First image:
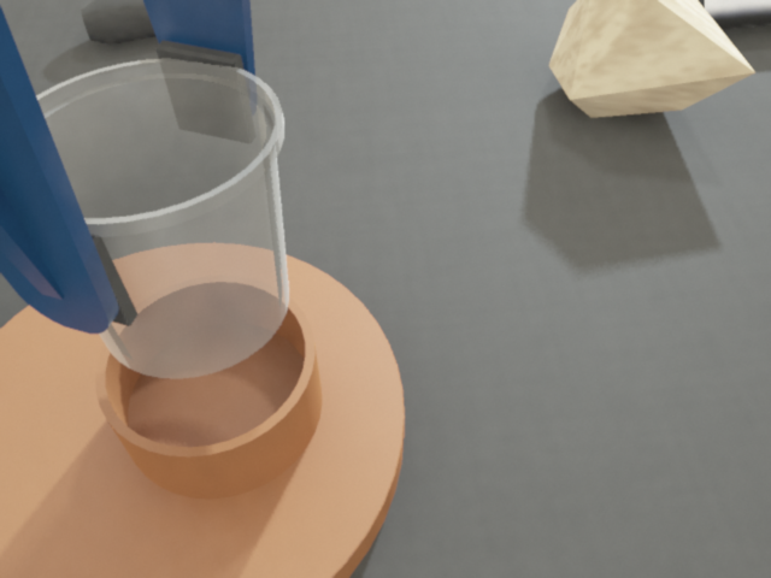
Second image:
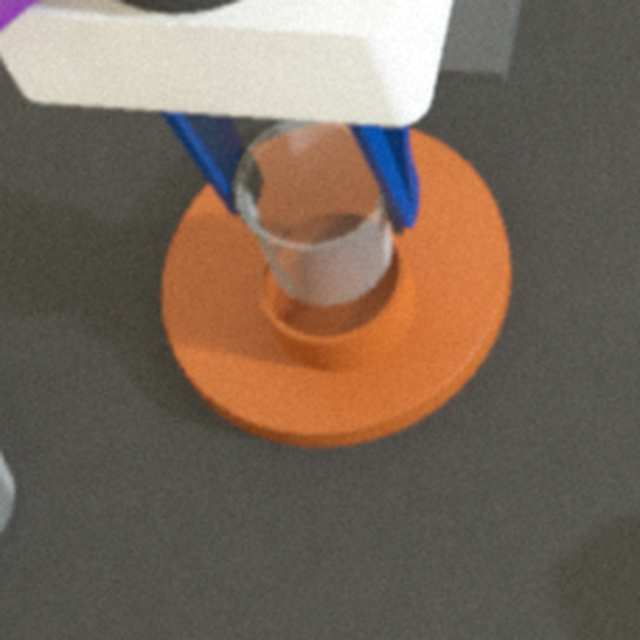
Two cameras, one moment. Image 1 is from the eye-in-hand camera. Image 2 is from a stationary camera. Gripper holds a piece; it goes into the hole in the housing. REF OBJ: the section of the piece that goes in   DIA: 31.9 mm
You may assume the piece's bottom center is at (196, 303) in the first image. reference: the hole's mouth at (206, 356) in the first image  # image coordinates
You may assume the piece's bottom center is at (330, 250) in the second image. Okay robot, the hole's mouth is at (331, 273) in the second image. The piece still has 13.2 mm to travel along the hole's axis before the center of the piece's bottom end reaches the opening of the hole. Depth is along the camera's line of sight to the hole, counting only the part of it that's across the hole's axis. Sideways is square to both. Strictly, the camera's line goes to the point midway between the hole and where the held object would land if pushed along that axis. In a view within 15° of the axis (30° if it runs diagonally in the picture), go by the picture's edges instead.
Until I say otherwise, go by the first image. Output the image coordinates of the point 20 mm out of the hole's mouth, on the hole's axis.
(181, 287)
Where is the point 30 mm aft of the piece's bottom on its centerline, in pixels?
(148, 159)
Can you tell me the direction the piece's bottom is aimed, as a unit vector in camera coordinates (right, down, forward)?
[0.03, 0.69, 0.72]
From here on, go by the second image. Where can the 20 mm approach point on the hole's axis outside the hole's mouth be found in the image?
(317, 237)
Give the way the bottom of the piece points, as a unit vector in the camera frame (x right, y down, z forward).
[0.01, 0.62, 0.78]
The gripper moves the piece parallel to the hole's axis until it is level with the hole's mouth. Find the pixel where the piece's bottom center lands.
(339, 274)
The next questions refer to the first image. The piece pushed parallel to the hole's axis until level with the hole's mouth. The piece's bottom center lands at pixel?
(212, 347)
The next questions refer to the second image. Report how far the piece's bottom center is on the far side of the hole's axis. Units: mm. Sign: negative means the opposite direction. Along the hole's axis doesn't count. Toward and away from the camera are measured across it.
-1
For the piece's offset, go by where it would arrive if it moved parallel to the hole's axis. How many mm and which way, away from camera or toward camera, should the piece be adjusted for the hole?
1 mm away from the camera.
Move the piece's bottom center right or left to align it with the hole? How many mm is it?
left, 2 mm
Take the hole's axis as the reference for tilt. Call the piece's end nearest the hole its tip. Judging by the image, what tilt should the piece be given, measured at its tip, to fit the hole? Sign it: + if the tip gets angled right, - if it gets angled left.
4°
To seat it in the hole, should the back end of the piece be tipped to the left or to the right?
left
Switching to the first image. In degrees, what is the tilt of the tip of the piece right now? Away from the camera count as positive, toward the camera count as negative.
-4°
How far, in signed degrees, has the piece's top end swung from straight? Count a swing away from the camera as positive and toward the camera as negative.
+4°
